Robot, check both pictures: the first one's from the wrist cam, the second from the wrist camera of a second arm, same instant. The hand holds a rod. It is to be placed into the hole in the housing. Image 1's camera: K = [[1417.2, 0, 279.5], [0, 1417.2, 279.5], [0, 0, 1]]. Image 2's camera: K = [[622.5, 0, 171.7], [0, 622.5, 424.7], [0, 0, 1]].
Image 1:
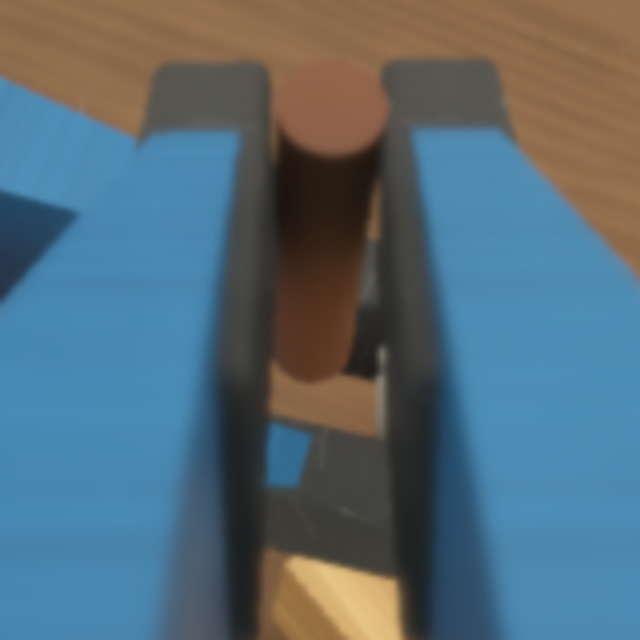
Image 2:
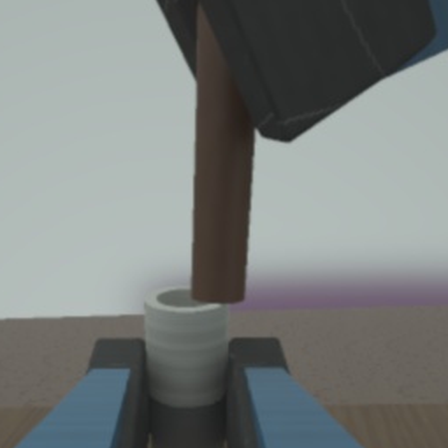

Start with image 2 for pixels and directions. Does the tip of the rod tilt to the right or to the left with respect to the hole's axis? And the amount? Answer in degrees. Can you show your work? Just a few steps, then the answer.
Tip at (217, 297)
20 mm back along its center line: (224, 144)
If it were straight, that would be at (220, 145)
The difference has a component of 4.7 px to the right
At about 7.77 px/mm, that's 4.7 / 7.77 = 0.6 mm
Its tail end leans asin(0.6 / 20) = 2° that way, so its tip points to the left
Answer: 2° left
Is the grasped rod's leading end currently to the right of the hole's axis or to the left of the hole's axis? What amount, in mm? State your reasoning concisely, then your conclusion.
Tip at (217, 297), hole at (186, 297)
Gap along the axis ≈ 4.2 mm
Pushed straight in, it lands at (217, 325)
Its miss has a component of 30.6 px to the right
Scale that way ≈ 6.39 px/mm
Offset = 30.6 / 6.39 = 4.8 mm
Answer: 4.8 mm right
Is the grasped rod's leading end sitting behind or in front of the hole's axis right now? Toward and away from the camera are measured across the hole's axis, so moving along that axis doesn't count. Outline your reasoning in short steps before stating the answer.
Image 2: tip at (217, 297), hole at (186, 297)
Image 1: tip at (310, 345), hole at (451, 356)
Let g be the gap along the axis, d the offset away from image 2's camera, and s the offset to the right in image 2
s ≈ 4.8 mm
In image 2 it looks 0.0 mm out along the axis: 0.95 g + 0.3 d - 0.01 s = 0.0
In image 1 it looks -13.7 mm across the axis (right is positive): 1.0 d - 0.09 s = -13.7
Solving: g = 4.2 mm, d = -13.3 mm
Answer: in front
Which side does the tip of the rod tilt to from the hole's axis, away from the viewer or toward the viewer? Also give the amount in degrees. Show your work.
If it were straight, the rod would be seen about 72° from end-on
It's seen about 76° from end-on
Its tail end leans 76 - 72 = 4° away from the viewer, so its tip points toward the viewer
Answer: 4° toward
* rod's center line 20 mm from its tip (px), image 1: (318, 253)
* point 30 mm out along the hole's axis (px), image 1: (479, 197)
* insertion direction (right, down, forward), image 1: [0.03, 0.48, 0.88]
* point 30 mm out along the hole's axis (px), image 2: (184, 93)
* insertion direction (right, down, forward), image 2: [0.02, 0.87, 0.49]
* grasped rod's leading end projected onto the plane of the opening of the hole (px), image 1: (310, 364)
